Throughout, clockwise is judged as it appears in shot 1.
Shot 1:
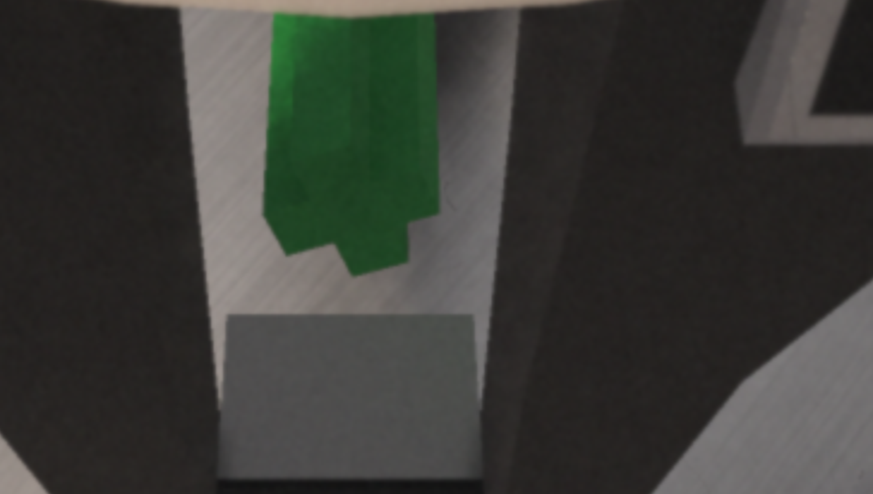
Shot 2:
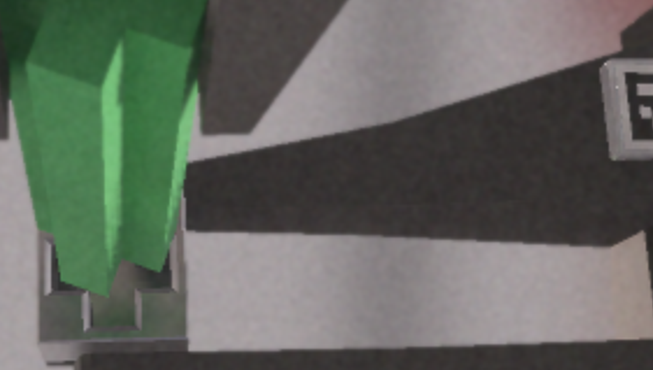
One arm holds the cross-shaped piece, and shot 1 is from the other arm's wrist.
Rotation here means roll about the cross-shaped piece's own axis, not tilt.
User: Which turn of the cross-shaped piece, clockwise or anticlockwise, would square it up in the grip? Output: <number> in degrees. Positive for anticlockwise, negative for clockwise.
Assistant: -21
